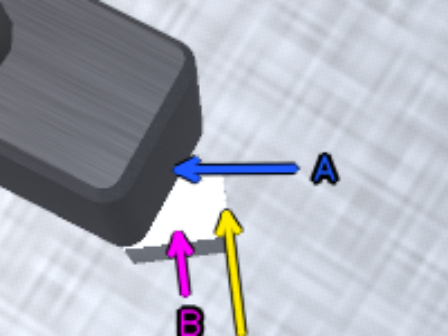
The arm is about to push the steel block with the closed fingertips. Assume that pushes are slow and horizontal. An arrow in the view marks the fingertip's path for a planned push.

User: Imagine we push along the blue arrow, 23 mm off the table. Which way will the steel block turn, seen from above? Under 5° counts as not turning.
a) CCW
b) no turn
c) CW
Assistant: a
